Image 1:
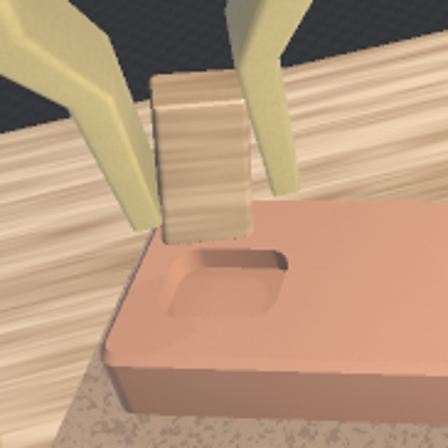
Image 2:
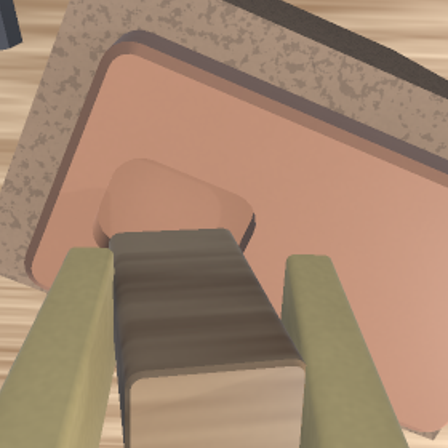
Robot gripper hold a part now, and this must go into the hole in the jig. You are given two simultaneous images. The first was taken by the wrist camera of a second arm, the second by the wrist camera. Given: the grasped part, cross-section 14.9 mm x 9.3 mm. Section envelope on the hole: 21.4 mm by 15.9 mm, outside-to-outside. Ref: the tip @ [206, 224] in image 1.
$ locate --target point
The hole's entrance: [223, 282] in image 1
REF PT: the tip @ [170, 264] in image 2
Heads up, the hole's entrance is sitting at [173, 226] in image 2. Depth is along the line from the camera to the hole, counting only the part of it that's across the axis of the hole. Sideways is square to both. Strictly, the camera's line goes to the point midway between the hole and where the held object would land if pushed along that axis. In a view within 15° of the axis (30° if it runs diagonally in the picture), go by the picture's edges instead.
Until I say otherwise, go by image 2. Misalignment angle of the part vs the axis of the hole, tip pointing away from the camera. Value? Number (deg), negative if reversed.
3
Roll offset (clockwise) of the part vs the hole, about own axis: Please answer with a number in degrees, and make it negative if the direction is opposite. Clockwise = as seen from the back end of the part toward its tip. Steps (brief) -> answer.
Across its tip, its midline runs from [108, 268] to [230, 261]
Matched to the hole, that would run from [113, 246] to [225, 282]
So it's rolled about 21° counterclockwise
Answer: -21
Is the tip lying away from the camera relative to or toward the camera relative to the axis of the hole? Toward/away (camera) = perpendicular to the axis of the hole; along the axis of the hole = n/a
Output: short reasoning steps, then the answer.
Image 2: tip at [170, 264], hole at [173, 226]
Image 1: tip at [206, 224], hole at [223, 282]
Let g be the gap along the axis, d the offset away from image 2's camera, and s the offset to the right in image 2
s ≈ 0.3 mm
In image 2 it looks 4.6 mm out along the axis: 0.4 g + 0.91 d = 4.6
In image 1 it looks 10.1 mm out along the axis: 0.72 g - 0.68 d - 0.17 s = 10.1
Solving: g = 13.3 mm, d = -0.8 mm
Answer: toward
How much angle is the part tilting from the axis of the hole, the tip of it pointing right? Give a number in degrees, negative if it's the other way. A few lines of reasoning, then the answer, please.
Tip at [170, 264]
20 mm back along its center line: [200, 359]
If it were straight, that would be at [158, 364]
The difference has a component of 40.6 px right
At about 10.85 px/mm, that's 40.6 / 10.85 = 3.7 mm
Its back end leans asin(3.7 / 20) = 11° that way, so its tip points left
Answer: -11
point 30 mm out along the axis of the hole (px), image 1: [180, 155]
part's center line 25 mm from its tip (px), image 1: [199, 104]
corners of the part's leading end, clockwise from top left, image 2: [108, 231], [232, 226], [229, 296], [109, 303]
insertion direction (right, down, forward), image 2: [0.02, -0.29, 0.96]
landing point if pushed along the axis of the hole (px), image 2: [176, 221]
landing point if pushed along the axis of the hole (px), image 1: [225, 278]
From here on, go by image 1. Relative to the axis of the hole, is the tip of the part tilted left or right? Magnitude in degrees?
left, 11 degrees
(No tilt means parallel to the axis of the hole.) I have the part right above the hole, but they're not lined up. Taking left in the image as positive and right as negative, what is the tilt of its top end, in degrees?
-11°
